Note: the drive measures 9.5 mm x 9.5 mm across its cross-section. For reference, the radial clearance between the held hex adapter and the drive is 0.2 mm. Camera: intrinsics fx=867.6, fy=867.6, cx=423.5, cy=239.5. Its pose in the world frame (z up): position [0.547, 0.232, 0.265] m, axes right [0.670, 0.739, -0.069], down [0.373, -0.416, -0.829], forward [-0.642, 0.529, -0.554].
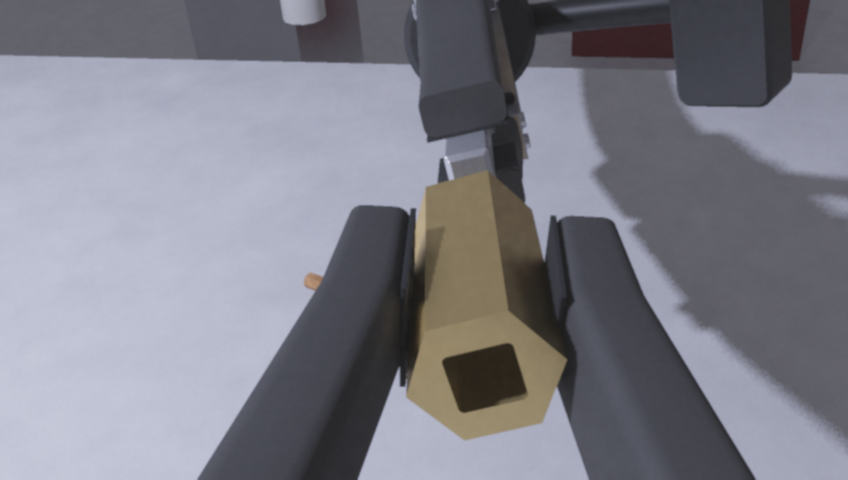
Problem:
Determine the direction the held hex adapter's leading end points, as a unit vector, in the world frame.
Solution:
[-0.74, 0.67, -0.09]
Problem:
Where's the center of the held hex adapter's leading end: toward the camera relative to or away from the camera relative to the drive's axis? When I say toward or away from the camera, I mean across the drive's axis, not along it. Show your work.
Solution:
Leading end at [471, 224], drive at [470, 174]
Gap along the axis ≈ 28.1 mm
Pushed straight on, it lands at [470, 179]
Its miss has a component of 4.2 px away from the camera
Scale that way ≈ 4.55 px/mm
Offset = 4.2 / 4.55 = 0.9 mm
=> Away
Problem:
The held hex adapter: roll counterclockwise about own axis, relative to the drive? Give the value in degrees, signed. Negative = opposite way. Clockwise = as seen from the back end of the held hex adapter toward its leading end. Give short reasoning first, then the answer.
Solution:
Across its leading end, its midline runs from [415, 239] to [528, 210]
Matched to the drive, that would run from [414, 237] to [528, 212]
So it's rolled about 3° counterclockwise
=> +3
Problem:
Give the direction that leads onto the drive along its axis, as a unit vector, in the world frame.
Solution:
[-0.70, 0.68, -0.22]
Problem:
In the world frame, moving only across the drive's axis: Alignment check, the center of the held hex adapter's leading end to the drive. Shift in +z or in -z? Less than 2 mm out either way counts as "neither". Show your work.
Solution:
Move right ≈ 0.0 mm, along [0.70, 0.72, -0.03]
Move away from the camera ≈ -0.9 mm, along [0.14, -0.17, -0.97]
z: 0.0 × -0.03 + -0.9 × -0.97 = 0.9 mm
=> neither
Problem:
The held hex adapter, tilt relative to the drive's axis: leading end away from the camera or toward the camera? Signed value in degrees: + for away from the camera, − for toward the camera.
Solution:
-8
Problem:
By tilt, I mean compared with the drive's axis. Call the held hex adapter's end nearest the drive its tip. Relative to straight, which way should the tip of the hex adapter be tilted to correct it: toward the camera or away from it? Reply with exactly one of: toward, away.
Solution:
away
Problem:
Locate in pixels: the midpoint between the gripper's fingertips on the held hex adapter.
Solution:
[479, 260]
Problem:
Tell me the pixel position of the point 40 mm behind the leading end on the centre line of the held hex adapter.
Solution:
[483, 357]
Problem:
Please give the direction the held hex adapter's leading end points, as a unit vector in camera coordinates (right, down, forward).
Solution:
[0.00, -0.48, 0.88]
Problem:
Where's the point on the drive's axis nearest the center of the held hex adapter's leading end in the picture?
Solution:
[471, 220]
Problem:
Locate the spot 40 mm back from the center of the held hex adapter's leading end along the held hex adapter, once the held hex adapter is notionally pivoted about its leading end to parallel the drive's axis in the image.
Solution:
[472, 324]
